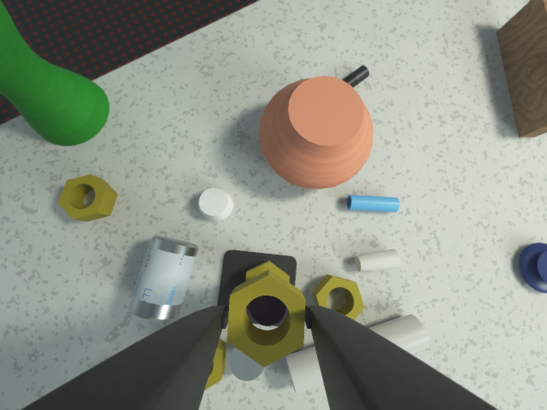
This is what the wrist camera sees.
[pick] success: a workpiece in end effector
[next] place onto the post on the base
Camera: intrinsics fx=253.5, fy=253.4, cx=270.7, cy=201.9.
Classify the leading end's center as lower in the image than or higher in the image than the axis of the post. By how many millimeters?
Lower, 0.6 mm

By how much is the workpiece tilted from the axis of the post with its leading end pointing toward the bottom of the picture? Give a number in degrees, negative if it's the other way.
-3

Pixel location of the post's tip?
[268, 305]

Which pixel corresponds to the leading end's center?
[267, 308]

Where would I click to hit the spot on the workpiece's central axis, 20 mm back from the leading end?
[266, 320]

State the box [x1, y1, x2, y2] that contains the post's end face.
[249, 287, 286, 325]

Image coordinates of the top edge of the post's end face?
[268, 287]

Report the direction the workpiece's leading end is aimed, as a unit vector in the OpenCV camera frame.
[0.00, 0.12, 0.99]
